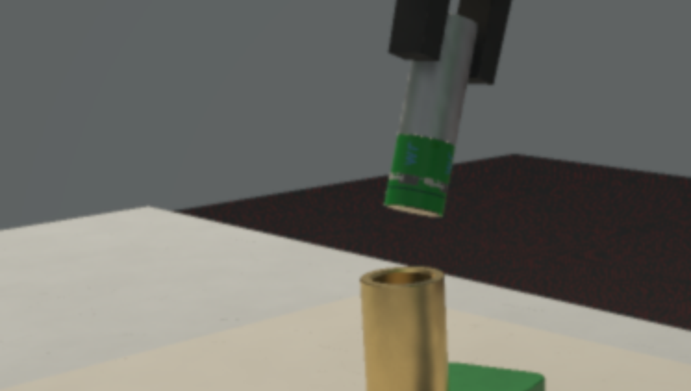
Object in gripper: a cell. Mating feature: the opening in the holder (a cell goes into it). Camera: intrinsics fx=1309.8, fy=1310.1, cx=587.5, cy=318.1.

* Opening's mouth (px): x=402, y=276
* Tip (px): x=413, y=210
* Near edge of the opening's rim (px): x=402, y=283
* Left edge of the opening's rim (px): x=372, y=277
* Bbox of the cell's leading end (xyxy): [384, 204, 442, 216]
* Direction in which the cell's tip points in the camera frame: [-0.18, 0.98, -0.03]
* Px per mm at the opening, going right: 2.8
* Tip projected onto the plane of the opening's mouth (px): x=416, y=279
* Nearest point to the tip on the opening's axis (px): x=398, y=208

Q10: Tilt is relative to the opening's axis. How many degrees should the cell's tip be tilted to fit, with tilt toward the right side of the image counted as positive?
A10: 13°

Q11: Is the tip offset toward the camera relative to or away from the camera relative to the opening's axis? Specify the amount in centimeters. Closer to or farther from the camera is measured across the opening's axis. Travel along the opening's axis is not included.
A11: Hard to tell from this view: probably between 1.20 cm toward and 0.10 cm away. I'd look again from closer, or from another side.

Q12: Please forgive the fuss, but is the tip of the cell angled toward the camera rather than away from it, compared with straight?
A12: Yes

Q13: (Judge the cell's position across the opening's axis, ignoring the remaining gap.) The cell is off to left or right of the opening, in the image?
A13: Right

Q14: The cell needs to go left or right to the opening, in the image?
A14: Left
